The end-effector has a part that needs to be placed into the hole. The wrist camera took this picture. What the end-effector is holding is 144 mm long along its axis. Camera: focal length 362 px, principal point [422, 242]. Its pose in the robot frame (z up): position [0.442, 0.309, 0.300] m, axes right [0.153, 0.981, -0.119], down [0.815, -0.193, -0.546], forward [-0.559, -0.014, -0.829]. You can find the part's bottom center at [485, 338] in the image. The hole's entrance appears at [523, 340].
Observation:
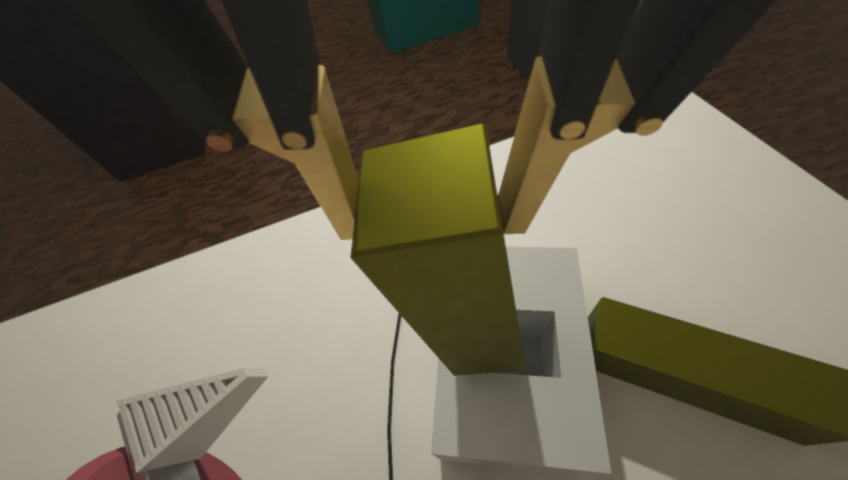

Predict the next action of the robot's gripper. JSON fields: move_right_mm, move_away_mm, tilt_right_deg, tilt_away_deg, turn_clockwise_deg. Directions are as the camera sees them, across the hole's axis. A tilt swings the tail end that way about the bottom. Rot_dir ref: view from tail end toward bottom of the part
{"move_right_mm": 22.3, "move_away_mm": 9.7, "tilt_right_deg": 8, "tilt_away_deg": 3, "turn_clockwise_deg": 6}
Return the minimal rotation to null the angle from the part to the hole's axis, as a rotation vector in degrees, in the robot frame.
[-9, 1, 0]
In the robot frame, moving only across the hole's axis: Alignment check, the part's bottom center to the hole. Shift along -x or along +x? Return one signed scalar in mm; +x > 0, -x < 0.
1.6
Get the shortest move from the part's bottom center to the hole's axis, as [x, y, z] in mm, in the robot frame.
[1.6, 24.3, 0.0]
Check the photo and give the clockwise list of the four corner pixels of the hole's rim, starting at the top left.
[489, 308], [554, 311], [561, 378], [489, 372]
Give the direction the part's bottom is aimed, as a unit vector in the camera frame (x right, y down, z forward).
[0.27, 0.52, 0.81]
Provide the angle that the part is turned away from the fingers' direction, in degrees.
15°
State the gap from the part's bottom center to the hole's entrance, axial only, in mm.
14.0 mm
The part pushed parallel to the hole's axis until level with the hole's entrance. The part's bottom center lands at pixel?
[485, 345]
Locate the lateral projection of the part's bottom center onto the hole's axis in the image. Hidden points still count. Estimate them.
[525, 333]
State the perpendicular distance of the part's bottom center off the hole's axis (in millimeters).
24.3 mm
